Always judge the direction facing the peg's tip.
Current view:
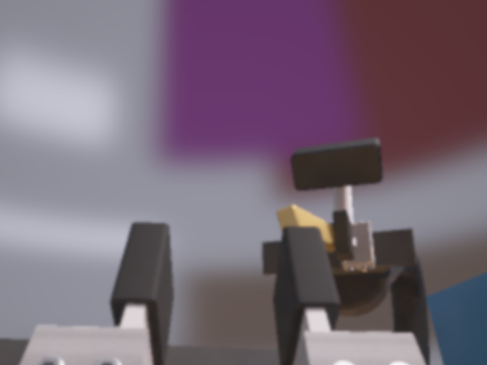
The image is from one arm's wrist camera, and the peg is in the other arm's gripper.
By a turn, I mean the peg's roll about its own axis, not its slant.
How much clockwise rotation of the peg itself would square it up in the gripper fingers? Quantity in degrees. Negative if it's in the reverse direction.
+12
